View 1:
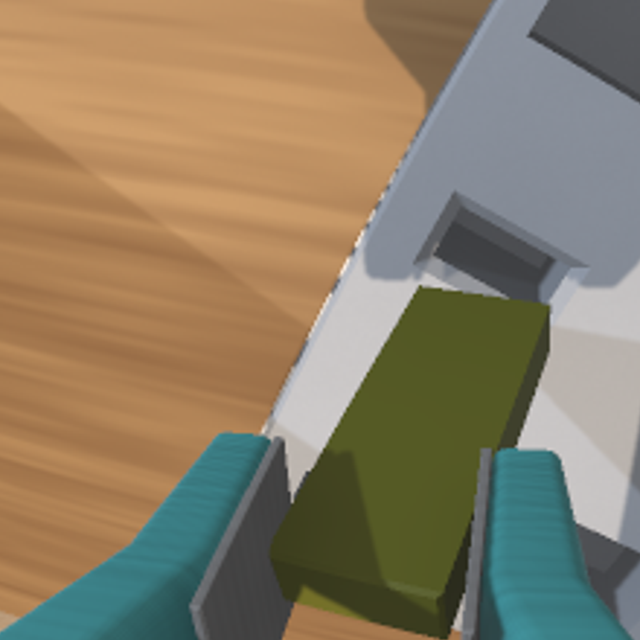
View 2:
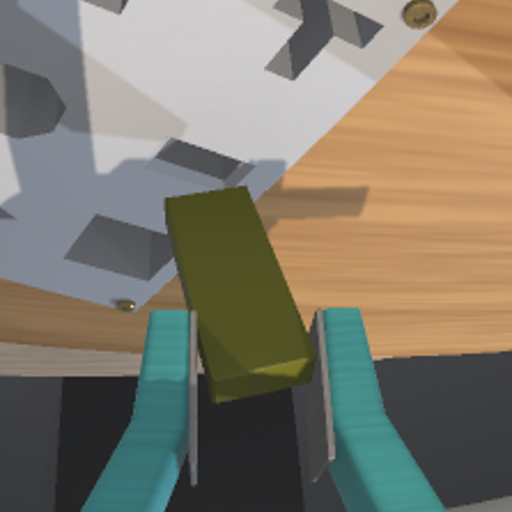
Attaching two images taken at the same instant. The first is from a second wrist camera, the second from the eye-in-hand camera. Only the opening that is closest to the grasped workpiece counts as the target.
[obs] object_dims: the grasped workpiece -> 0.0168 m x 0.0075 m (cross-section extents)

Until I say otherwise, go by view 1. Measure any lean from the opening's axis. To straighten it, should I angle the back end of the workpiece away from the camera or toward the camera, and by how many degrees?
Toward the camera, 16 degrees
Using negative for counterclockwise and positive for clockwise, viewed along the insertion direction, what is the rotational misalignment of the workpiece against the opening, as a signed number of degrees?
-28°
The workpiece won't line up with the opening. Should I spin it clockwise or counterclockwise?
Spin it 28° clockwise.
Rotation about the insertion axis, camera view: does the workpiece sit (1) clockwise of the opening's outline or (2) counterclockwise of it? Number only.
2
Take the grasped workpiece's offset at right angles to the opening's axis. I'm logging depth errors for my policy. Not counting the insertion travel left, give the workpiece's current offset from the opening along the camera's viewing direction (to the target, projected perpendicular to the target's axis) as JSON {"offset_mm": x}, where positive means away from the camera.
{"offset_mm": 3}
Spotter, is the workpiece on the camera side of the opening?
No
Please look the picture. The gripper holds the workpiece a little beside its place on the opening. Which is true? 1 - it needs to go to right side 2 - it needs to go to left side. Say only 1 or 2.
1
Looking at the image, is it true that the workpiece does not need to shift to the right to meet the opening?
No
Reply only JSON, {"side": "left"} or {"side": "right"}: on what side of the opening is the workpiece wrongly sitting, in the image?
{"side": "left"}
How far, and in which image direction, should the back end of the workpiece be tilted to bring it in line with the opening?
11° to the right
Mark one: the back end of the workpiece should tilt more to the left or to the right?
right
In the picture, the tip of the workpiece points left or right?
right
